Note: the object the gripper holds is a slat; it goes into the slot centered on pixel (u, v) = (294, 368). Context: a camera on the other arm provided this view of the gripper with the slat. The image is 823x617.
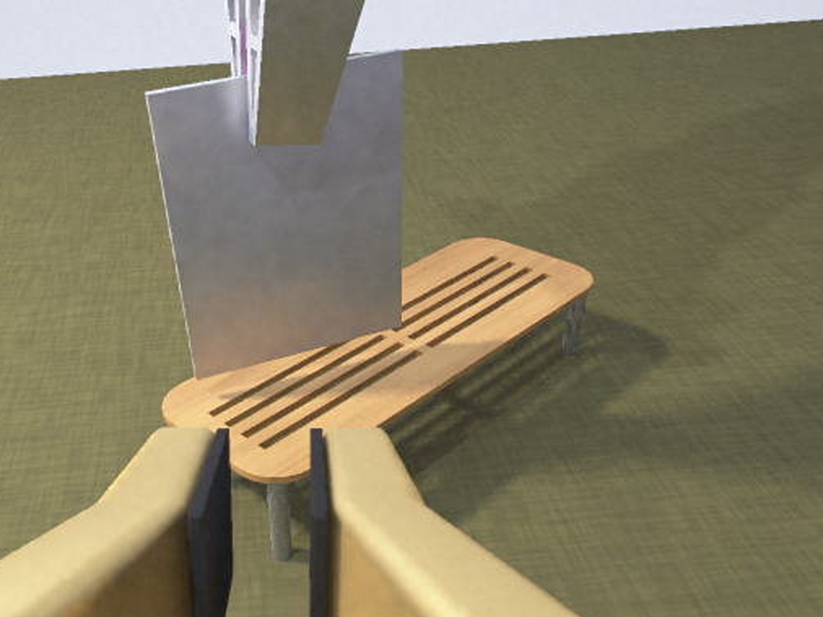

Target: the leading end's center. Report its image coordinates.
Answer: [301, 351]

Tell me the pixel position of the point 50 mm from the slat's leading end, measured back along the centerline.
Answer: [285, 162]

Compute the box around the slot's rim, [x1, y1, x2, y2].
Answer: [207, 326, 371, 417]

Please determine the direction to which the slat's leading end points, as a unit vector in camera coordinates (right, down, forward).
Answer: [0.08, 0.80, 0.60]

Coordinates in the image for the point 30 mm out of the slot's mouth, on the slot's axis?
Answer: [289, 267]

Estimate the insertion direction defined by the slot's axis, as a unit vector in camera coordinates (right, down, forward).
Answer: [0.05, 0.78, 0.62]

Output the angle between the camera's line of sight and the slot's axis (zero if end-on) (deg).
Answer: 57 degrees

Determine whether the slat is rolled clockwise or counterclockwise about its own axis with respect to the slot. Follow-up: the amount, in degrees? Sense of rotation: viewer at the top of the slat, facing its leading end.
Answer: Clockwise, 23 degrees

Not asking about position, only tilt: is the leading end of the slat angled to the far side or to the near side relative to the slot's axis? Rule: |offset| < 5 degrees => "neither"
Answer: neither

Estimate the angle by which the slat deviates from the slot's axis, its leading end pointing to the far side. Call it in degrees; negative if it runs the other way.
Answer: -1

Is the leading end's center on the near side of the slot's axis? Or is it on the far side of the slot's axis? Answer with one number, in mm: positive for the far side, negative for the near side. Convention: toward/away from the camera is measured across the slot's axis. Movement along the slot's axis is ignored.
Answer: -2

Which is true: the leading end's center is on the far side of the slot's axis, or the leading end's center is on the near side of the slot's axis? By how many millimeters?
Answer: Near side, 2 mm

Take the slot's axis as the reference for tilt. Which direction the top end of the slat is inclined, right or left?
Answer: It is inclined to the left.

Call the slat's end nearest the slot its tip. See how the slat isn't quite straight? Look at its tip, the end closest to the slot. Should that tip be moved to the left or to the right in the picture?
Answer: Left

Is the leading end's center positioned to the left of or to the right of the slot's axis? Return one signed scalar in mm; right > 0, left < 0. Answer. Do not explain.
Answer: 2

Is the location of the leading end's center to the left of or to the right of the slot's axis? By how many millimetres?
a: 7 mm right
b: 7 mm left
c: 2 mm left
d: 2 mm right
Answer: d

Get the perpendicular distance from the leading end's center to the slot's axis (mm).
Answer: 3 mm
